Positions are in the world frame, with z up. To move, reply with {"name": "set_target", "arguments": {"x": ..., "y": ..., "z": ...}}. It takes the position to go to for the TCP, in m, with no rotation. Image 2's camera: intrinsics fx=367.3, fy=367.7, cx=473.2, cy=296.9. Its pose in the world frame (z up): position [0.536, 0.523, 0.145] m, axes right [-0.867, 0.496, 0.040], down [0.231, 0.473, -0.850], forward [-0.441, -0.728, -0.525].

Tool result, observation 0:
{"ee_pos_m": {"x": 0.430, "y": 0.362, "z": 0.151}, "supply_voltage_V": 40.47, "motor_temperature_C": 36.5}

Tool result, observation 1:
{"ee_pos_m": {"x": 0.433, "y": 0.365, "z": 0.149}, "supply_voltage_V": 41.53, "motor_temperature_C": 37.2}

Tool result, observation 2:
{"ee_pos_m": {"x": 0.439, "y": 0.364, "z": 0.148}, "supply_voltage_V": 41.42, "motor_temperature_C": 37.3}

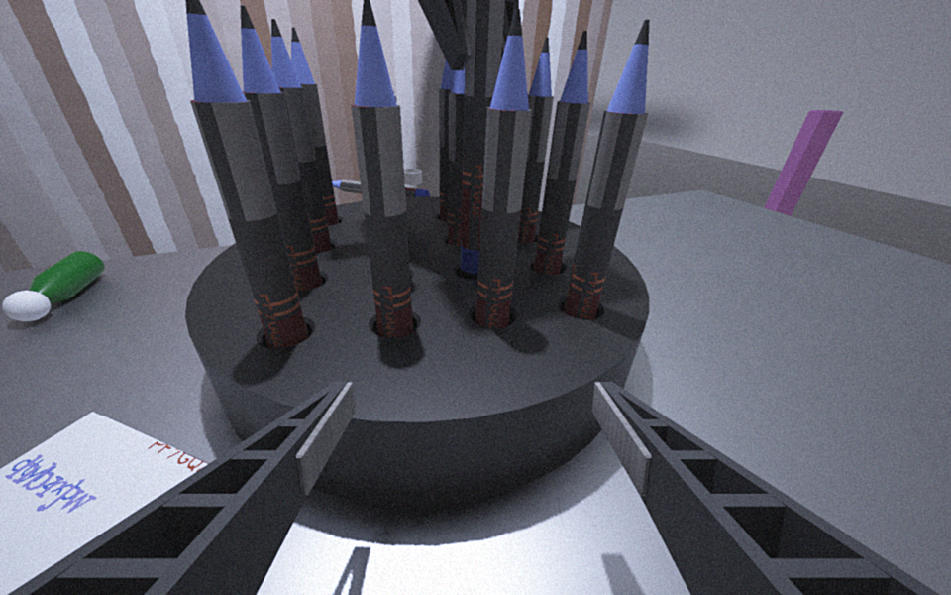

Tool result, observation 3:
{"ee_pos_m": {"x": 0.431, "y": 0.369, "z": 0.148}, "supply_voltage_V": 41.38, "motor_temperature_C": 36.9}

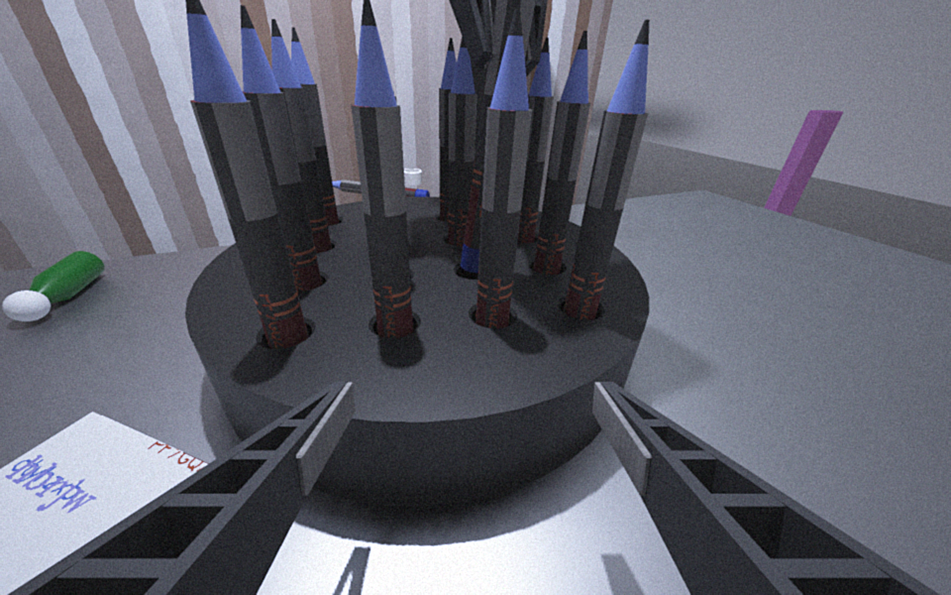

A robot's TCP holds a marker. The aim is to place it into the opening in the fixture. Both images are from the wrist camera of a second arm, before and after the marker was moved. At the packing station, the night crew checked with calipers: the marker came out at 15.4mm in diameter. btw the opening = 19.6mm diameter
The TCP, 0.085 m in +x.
{"name": "set_target", "arguments": {"x": 0.516, "y": 0.369, "z": 0.148}}
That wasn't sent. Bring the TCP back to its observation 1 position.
{"name": "set_target", "arguments": {"x": 0.433, "y": 0.365, "z": 0.149}}
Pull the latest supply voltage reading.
41.38 V
